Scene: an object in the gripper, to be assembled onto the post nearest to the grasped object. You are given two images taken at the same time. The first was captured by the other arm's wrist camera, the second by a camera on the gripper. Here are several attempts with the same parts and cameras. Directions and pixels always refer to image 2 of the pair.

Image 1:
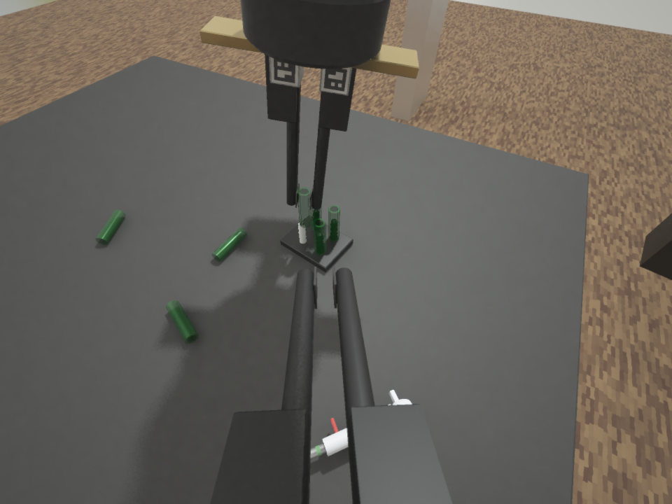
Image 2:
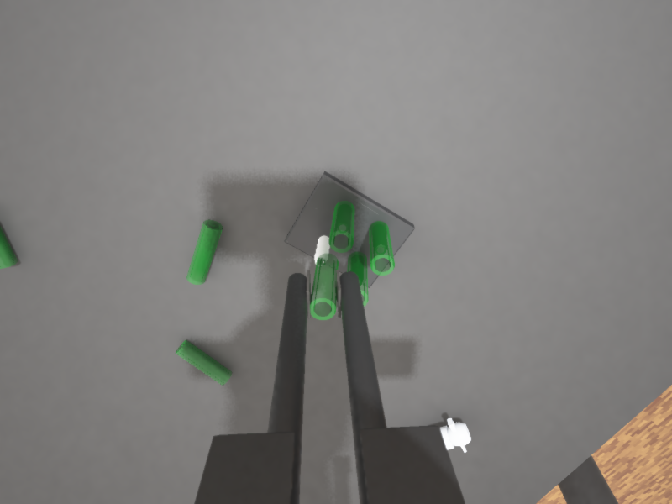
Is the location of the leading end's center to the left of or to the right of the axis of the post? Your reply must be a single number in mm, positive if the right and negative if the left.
3
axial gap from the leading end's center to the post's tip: 0 mm

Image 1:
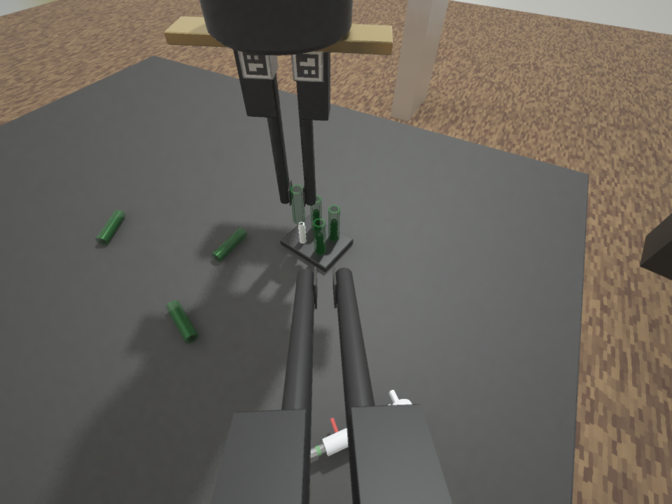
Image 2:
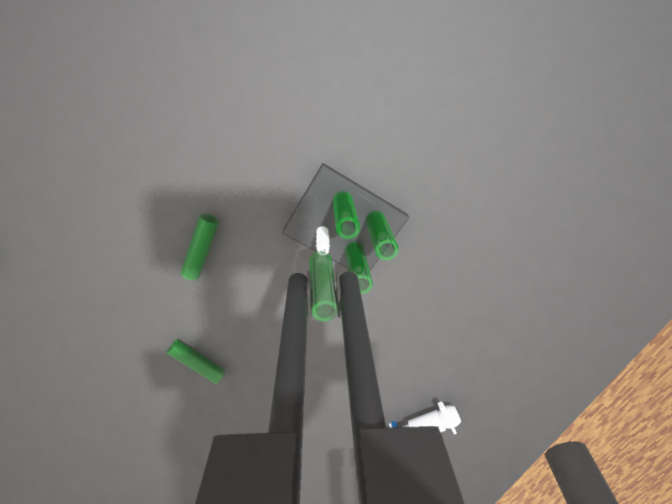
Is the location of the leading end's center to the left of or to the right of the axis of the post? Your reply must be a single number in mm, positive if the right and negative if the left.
-1
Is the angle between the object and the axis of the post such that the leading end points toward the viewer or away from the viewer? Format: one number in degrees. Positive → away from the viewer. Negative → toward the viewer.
-5
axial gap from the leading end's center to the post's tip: 6 mm

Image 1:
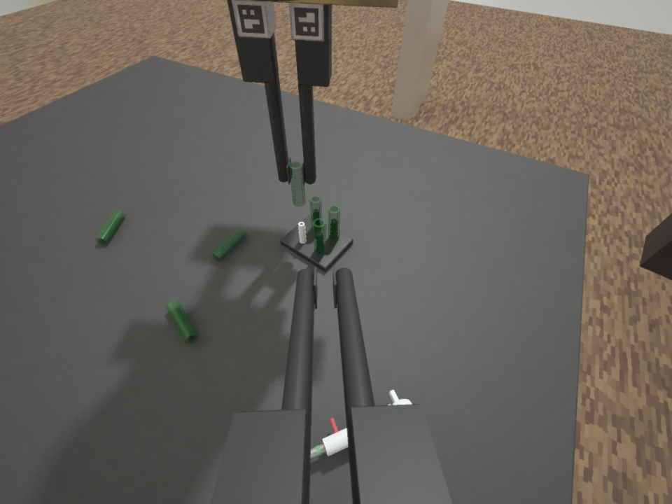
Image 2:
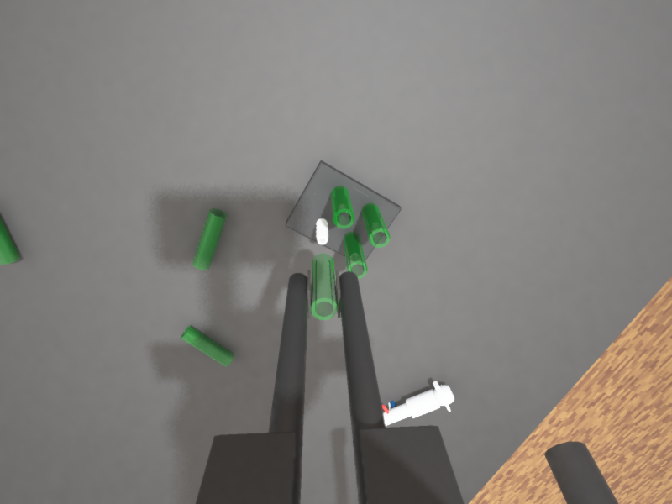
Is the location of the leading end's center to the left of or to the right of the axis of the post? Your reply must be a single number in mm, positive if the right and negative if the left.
0
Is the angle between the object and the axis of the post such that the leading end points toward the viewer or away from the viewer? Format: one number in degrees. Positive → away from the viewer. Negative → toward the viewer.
0
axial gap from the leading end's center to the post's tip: 25 mm
